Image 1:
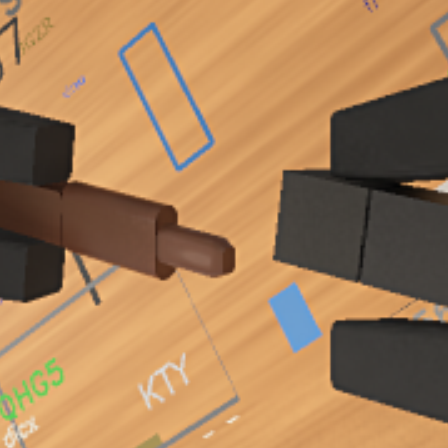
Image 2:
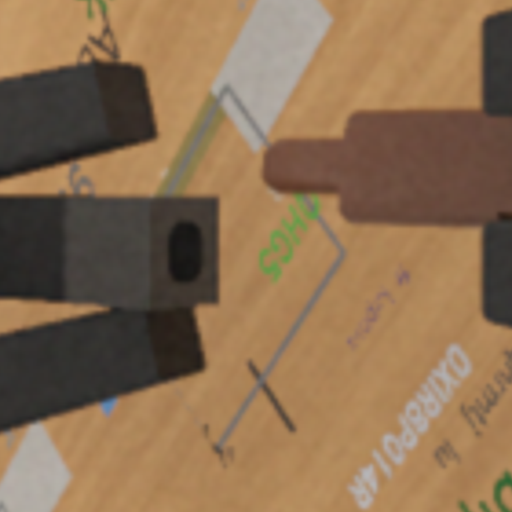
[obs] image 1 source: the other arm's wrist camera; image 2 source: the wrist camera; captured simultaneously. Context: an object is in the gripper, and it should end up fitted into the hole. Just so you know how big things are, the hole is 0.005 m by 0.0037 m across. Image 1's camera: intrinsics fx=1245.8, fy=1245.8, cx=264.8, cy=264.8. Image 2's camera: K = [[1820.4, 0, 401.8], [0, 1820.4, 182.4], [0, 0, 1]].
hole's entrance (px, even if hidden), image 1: (301, 213)
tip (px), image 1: (229, 260)
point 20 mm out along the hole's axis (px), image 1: (157, 179)
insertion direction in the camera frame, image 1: [0.77, 0.21, -0.60]
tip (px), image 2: (272, 166)
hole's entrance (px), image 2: (185, 252)
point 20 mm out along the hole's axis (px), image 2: (370, 259)
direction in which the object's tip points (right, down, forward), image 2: [-0.75, -0.01, 0.66]
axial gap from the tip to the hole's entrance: 9.2 mm
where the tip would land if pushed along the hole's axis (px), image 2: (191, 166)
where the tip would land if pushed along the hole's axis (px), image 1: (297, 279)
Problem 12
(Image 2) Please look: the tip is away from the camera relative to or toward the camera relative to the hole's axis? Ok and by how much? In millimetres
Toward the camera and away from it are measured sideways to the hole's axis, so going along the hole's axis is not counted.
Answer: away, 0.4 mm
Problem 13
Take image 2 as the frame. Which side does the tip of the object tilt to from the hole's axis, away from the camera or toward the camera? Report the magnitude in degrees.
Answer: away, 1°
